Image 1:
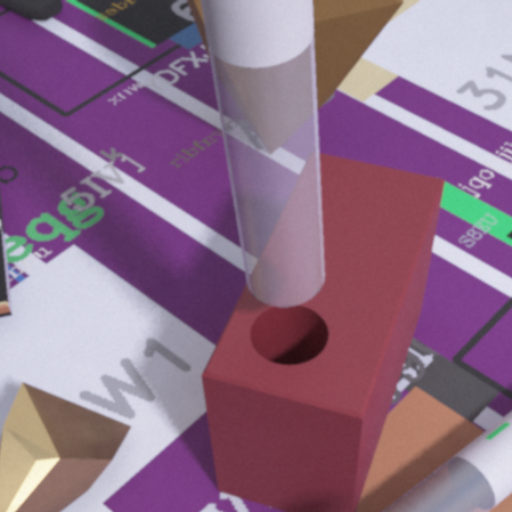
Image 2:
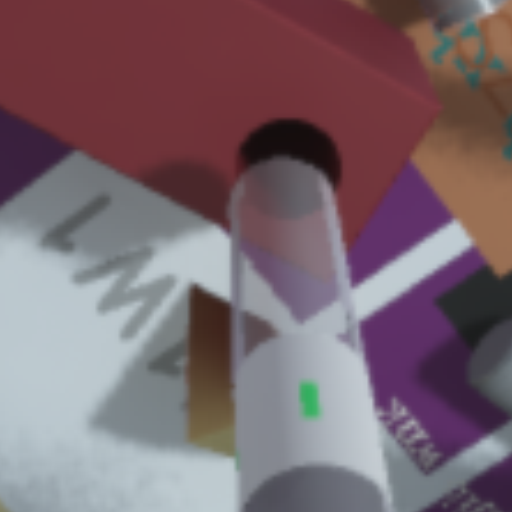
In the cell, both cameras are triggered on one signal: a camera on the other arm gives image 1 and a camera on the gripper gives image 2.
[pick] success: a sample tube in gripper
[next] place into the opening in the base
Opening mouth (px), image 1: (289, 333)
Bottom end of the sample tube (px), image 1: (286, 279)
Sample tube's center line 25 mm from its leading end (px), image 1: (275, 181)
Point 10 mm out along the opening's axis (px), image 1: (289, 301)
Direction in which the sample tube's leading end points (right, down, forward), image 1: [0.07, 0.53, 0.84]
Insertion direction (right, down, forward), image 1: [0.01, 0.57, 0.82]
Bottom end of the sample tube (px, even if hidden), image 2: (281, 204)
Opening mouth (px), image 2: (288, 169)
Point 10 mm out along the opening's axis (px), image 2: (289, 190)
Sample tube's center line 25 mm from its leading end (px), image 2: (290, 281)
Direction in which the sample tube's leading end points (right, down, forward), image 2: [-0.08, -0.45, 0.89]
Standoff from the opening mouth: 15.0 mm
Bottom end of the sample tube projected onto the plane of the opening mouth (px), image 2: (280, 171)
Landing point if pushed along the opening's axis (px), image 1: (286, 329)
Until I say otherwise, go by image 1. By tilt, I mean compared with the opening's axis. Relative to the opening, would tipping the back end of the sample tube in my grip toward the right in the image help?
Yes
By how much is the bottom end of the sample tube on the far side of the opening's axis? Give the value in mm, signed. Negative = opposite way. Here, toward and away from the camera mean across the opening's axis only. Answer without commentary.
+1.1
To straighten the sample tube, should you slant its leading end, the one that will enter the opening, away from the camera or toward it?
toward
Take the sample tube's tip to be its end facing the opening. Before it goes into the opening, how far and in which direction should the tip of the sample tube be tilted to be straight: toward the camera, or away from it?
2° toward the camera
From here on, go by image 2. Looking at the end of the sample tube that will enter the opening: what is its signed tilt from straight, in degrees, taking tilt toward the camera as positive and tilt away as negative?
4°
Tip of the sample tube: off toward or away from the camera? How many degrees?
Toward, 4°
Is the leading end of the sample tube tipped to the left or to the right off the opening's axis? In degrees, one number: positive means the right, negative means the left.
-1
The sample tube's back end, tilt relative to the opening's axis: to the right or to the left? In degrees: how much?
Right, 1 degree
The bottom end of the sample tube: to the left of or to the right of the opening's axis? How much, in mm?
Left, 1.2 mm
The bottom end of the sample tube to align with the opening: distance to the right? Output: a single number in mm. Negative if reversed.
+1.2
